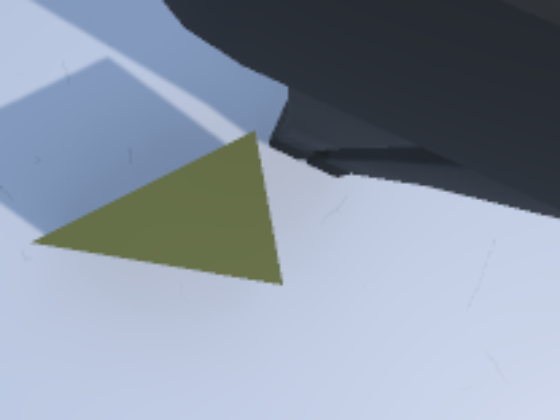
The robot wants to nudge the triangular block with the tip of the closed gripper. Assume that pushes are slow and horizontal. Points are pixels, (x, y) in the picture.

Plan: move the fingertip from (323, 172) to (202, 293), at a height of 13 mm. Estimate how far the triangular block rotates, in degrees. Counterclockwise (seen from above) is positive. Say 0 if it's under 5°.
-34
